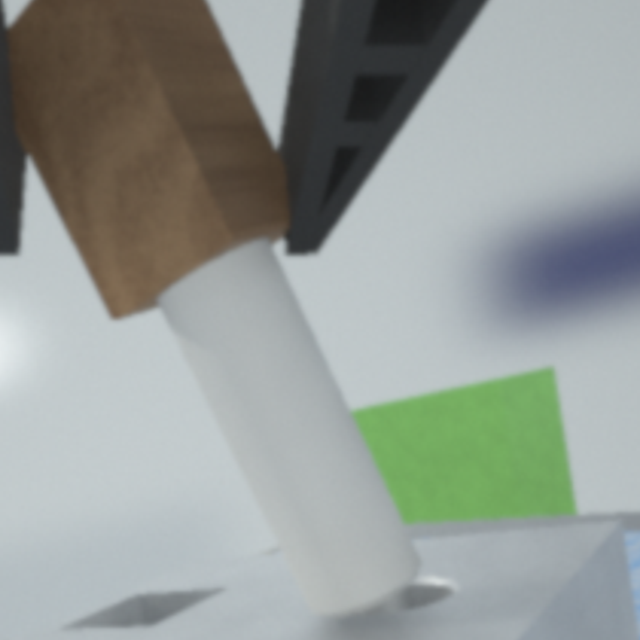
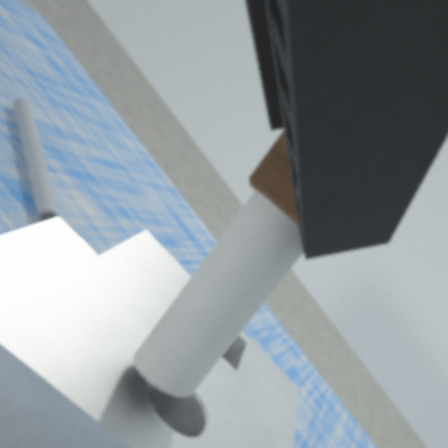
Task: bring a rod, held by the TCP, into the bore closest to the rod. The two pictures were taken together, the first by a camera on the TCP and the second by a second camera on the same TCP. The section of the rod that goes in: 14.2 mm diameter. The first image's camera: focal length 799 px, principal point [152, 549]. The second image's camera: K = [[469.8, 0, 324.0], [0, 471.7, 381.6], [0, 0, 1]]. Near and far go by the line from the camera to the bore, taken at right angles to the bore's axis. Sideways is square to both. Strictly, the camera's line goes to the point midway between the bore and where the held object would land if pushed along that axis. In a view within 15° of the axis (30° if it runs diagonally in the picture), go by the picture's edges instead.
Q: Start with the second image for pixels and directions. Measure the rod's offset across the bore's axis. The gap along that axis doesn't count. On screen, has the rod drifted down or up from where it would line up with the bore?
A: Up
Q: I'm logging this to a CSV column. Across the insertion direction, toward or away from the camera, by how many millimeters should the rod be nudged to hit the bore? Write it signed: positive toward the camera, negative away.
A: -2.3
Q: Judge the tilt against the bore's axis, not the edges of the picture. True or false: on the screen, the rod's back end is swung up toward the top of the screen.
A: True
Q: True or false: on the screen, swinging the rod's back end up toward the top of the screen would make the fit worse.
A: True
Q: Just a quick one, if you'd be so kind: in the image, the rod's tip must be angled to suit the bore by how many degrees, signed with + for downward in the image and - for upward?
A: -12°
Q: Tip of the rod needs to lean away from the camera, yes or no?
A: Yes
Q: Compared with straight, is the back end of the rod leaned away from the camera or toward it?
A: Away from the camera
